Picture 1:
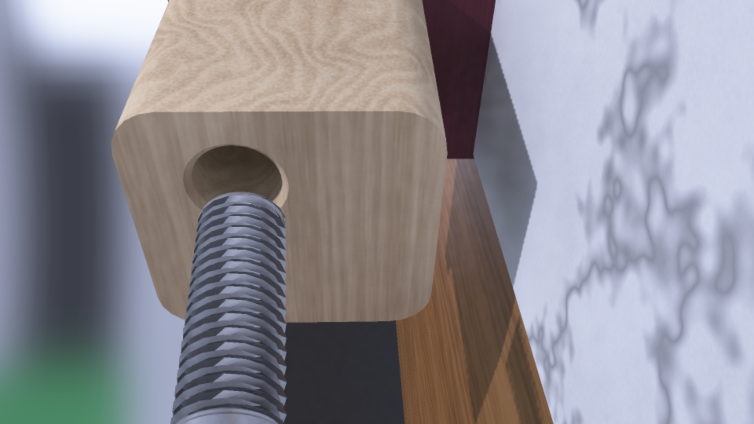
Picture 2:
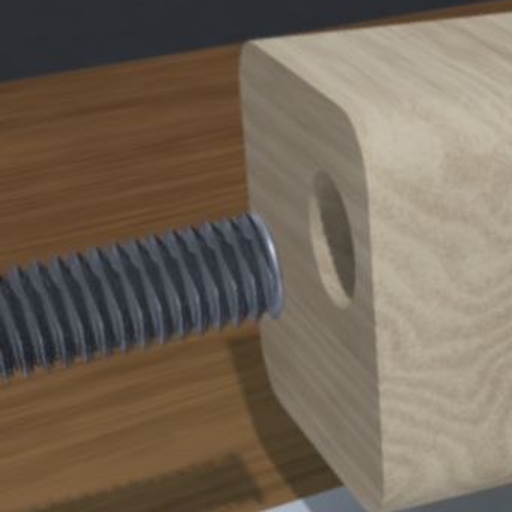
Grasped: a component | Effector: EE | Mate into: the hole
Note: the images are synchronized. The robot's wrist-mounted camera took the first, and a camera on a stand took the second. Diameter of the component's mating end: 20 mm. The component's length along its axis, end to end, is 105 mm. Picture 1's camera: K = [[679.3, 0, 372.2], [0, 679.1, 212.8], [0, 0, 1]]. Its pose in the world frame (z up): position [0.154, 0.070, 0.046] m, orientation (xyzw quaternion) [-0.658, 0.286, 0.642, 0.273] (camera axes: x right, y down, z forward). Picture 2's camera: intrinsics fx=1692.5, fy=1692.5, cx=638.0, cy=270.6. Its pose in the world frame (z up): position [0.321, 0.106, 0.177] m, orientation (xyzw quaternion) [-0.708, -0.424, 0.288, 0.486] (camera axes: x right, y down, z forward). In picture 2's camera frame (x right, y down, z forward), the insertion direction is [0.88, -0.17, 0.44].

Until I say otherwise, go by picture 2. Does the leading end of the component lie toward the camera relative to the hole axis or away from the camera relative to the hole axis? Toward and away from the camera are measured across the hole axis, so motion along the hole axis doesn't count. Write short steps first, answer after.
Picture 2: tip at [267, 263], hole at [331, 240]
Picture 1: tip at [242, 221], hole at [236, 185]
Let g be the gap along the axis, d the offset away from picture 2's camera, and s the offset downward in picture 2
s ≈ 2.1 mm
In picture 2 it looks 11.6 mm out along the axis: 0.96 g + 0.28 d = 11.6
In picture 1 it looks 2.8 mm across the axis (right is positive): 0.58 d + 0.81 s = 2.8
Solving: g = 11.5 mm, d = 1.9 mm
Answer: Away

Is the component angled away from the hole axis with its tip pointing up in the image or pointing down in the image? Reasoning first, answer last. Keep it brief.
Tip at [267, 263]
30 mm back along its center line: [93, 303]
If it were straight, that would be at [91, 292]
The difference has a component of 10.8 px down in the image
At about 5.99 px/mm, that's 10.8 / 5.99 = 1.8 mm
Its back end leans asin(1.8 / 30) = 3° that way, so its tip points up in the image
Answer: Up

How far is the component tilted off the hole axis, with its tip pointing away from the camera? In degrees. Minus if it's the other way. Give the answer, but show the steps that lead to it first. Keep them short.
If it were straight, the component would be seen about 76° from end-on
It's seen about 77° from end-on
Its back end leans 77 - 76 = 1° away from the camera, so its tip points toward the camera
Answer: -1

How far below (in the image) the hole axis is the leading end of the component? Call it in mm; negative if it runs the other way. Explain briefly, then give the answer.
Tip at [267, 263], hole at [331, 240]
Gap along the axis ≈ 11.5 mm
Pushed straight in, it lands at [330, 252]
Its miss has a component of 12.0 px down in the image
Scale that way ≈ 5.65 px/mm
Offset = 12.0 / 5.65 = 2.1 mm
Answer: 2.1

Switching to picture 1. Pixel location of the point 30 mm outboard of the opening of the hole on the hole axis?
[219, 281]

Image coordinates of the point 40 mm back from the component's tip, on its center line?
[232, 373]

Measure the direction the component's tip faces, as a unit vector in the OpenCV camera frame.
[-0.09, -0.69, 0.72]

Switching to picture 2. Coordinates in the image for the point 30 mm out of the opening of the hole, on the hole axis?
[161, 268]

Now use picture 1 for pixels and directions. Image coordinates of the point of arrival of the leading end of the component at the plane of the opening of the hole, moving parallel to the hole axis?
[248, 188]
